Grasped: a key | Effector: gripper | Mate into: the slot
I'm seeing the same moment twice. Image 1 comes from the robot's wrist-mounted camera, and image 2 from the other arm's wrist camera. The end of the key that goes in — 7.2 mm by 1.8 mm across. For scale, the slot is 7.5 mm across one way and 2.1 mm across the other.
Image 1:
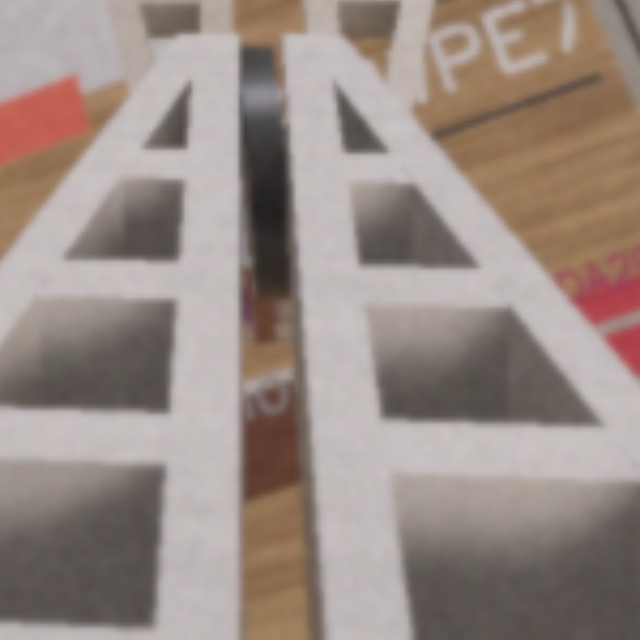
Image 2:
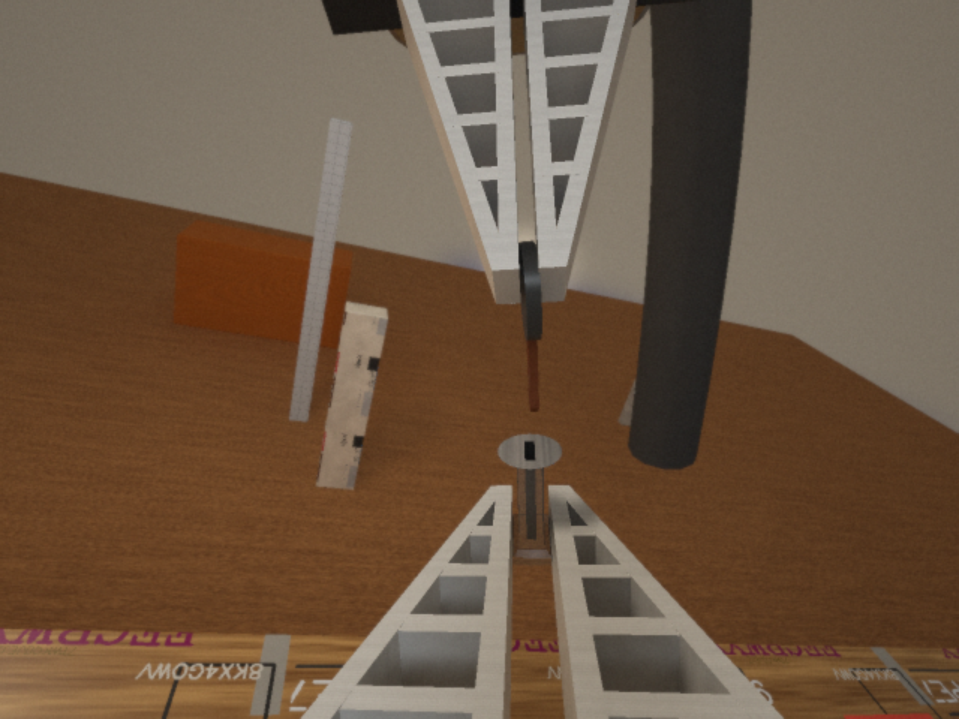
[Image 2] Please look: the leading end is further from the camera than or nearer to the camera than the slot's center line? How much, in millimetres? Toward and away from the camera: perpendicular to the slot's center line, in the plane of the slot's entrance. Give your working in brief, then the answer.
Image 2: leading end at (533,408), slot at (529,450)
Image 1: leading end at (263,332), slot at (273,205)
Let g be the gap along the axis, d the offset away from image 2's camera, and s the offset to the right in image 2
s ≈ 1.0 mm
In image 2 it looks 9.3 mm out along the axis: 0.84 g + 0.54 d = 9.3
In image 1 it looks -11.0 mm out along the axis: 0.31 g - 0.95 d + 0.03 s = -11.0
Solving: g = 3.0 mm, d = 12.6 mm
Answer: Further, 12.6 mm

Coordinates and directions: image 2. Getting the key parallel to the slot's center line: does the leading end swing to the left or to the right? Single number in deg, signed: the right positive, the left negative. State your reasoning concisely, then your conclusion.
Leading end at (533,408)
30 mm back along its center line: (529,288)
If it were straight, that would be at (532,278)
The difference has a component of 2.7 px to the left
At about 5.04 px/mm, that's 2.7 / 5.04 = 0.5 mm
Its tail end leans asin(0.5 / 30) = 1° that way, so its leading end points to the right
Answer: -1

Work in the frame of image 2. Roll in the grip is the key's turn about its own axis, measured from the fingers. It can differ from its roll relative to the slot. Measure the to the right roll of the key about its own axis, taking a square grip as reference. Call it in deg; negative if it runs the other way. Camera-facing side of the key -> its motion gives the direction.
4

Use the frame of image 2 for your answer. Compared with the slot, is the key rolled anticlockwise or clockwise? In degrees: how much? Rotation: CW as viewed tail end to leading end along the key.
Anticlockwise, 4 degrees

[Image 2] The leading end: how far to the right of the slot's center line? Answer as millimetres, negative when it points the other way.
1.0

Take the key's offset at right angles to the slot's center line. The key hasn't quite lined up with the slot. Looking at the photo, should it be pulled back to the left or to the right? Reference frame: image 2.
It should be pulled back to the left.

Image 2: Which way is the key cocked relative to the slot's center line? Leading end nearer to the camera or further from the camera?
Further

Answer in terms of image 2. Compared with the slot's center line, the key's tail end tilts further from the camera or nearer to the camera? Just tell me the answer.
Nearer
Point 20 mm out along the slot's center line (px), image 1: (270,131)
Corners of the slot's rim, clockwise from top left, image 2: (524,441), (534,441), (535,461), (524,461)
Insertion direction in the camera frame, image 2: [0.05, 0.92, 0.39]
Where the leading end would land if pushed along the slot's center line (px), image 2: (534,420)
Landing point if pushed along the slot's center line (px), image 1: (264,340)
